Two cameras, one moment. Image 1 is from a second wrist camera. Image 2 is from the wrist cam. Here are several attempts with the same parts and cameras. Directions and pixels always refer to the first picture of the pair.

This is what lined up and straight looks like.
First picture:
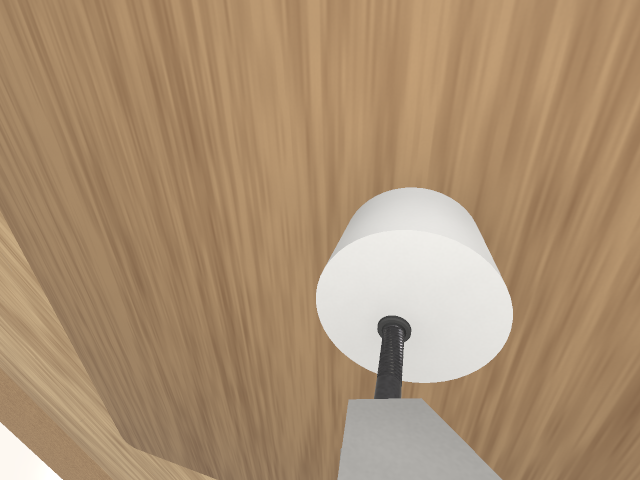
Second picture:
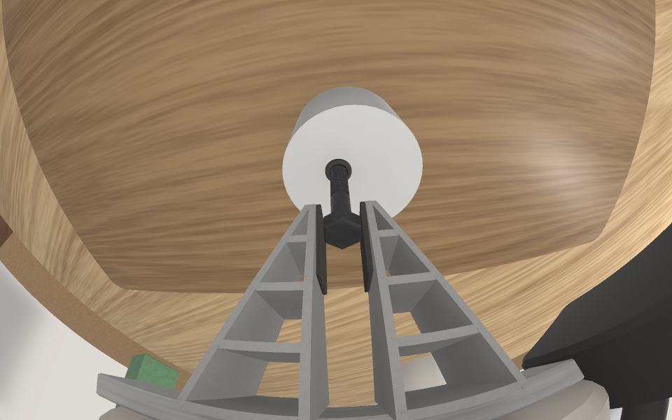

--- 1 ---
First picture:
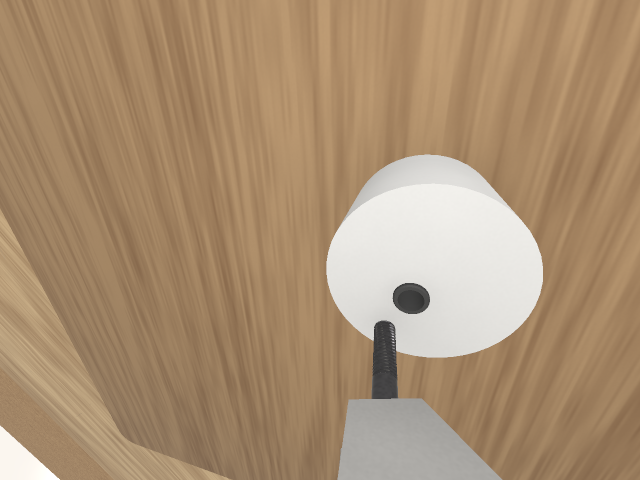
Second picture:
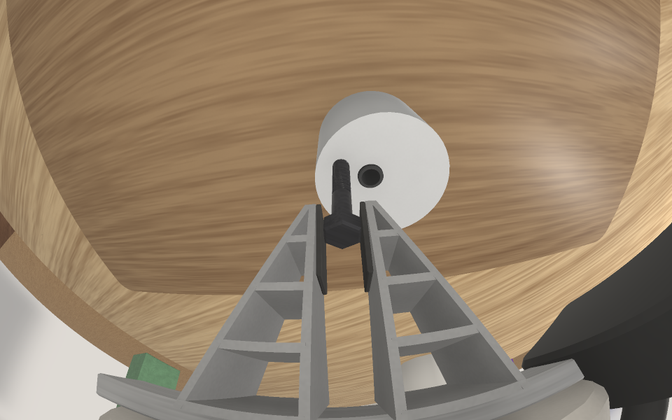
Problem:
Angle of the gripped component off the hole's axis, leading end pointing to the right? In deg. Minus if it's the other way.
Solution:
-5
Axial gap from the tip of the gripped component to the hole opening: 0 mm

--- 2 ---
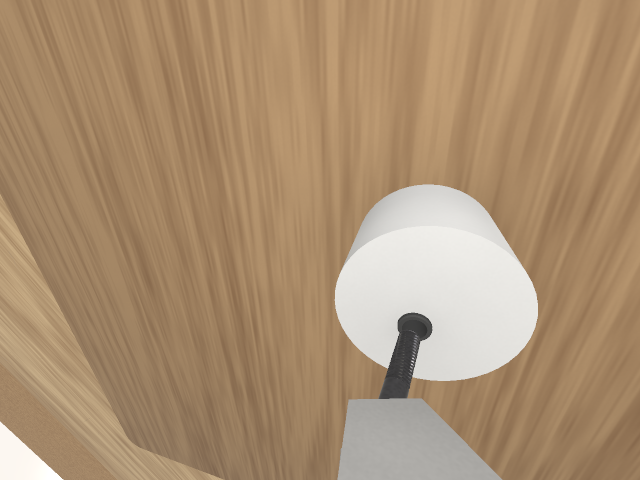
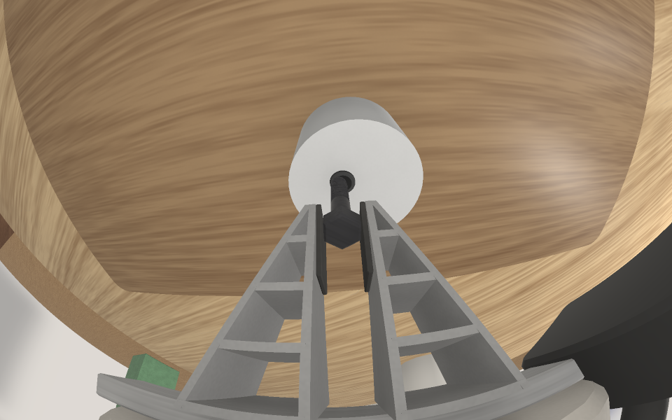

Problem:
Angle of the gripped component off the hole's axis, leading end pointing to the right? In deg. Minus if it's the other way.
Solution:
9
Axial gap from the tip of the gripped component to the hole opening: 2 mm

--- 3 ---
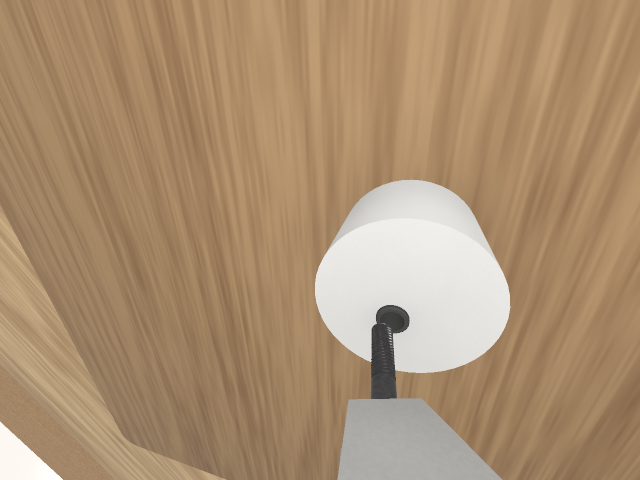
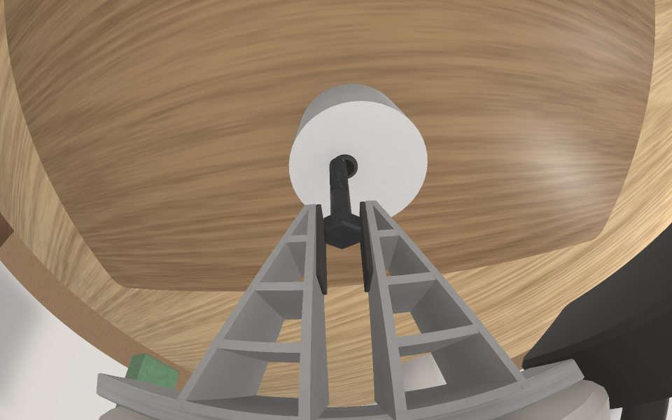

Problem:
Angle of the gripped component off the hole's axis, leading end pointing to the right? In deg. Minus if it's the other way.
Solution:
-7
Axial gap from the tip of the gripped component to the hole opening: 2 mm

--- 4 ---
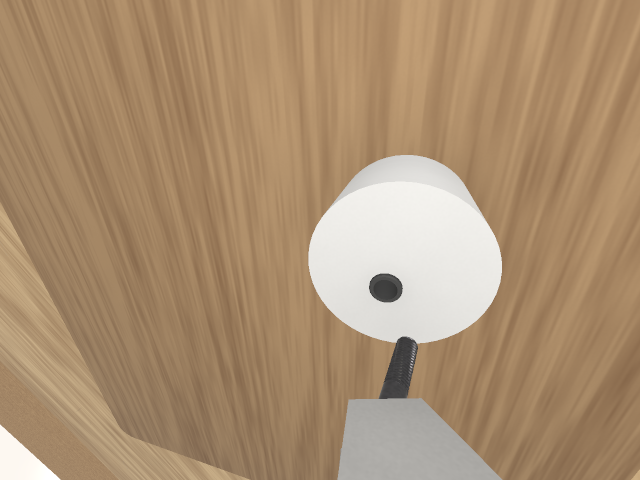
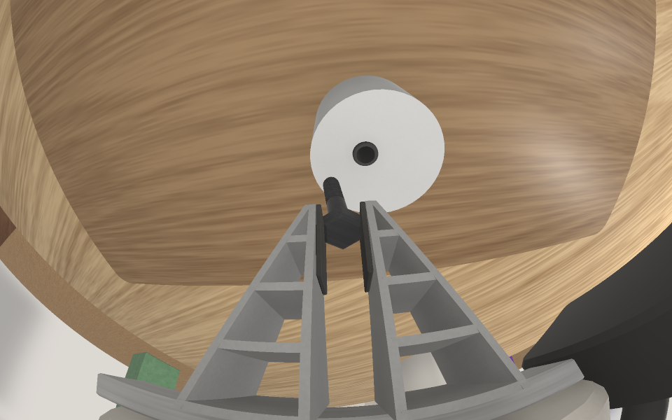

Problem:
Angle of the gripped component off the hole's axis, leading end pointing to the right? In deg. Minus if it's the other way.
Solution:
9
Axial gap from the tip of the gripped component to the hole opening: 6 mm
